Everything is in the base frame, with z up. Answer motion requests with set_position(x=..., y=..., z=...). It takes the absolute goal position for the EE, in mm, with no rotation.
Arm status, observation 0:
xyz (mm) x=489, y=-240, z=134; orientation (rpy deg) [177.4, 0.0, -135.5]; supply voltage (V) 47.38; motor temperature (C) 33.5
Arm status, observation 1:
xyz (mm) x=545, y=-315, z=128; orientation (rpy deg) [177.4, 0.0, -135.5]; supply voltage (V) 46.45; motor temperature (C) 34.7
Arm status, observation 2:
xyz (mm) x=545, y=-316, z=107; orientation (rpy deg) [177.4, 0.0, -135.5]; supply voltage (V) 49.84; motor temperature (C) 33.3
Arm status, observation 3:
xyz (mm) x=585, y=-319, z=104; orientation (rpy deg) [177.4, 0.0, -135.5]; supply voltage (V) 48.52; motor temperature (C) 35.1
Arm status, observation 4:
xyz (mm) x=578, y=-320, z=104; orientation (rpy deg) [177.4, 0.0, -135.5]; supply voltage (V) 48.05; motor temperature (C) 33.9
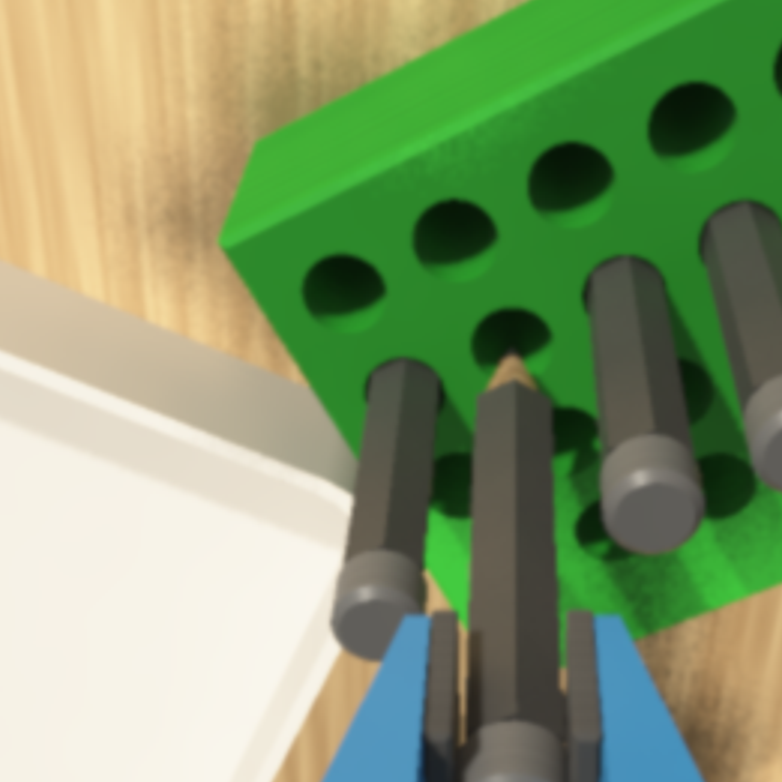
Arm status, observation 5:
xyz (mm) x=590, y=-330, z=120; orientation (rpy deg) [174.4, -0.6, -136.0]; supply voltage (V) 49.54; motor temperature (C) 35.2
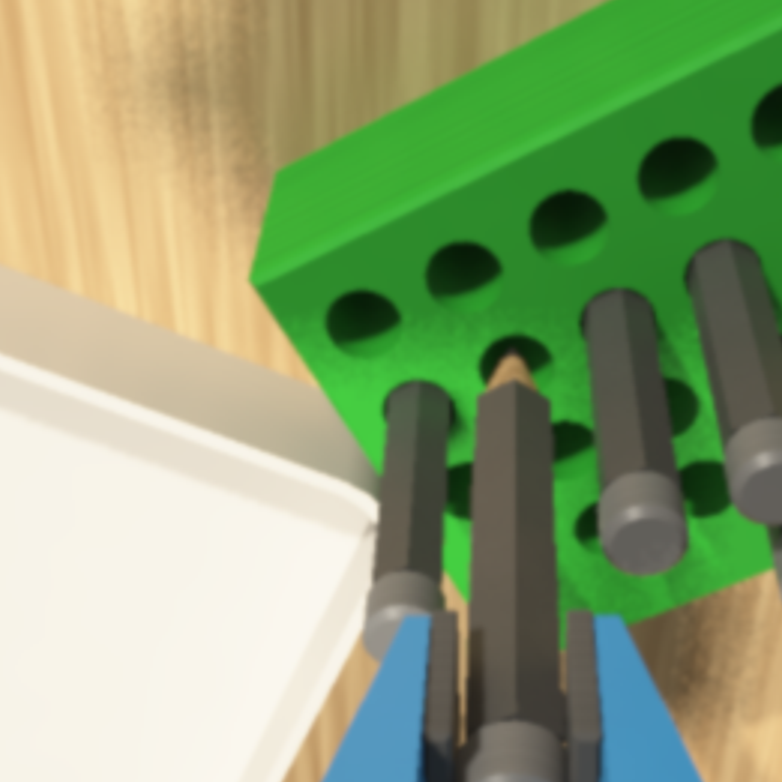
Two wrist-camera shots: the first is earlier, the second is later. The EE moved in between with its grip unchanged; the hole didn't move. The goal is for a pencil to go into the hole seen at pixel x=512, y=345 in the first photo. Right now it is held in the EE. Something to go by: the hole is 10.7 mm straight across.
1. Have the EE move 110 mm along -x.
set_position(x=480, y=-330, z=120)

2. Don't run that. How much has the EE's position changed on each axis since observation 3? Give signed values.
x=5, y=-11, z=16
